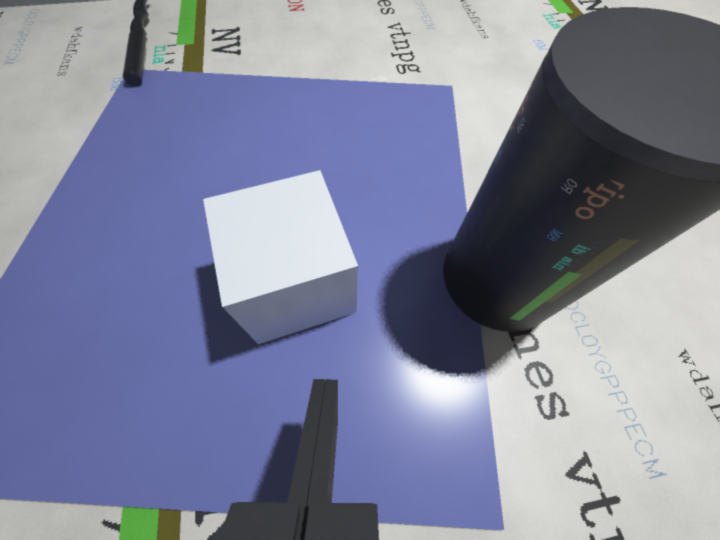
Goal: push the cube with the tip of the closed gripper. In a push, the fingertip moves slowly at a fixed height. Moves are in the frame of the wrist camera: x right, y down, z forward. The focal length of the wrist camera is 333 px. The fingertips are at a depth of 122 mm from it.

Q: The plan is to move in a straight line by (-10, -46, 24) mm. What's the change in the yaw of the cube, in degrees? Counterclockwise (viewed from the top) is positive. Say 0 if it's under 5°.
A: 9

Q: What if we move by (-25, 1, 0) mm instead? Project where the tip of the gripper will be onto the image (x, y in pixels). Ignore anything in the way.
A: (258, 401)

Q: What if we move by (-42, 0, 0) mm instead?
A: (211, 399)

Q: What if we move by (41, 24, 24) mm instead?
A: (424, 431)

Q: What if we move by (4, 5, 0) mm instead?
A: (336, 412)
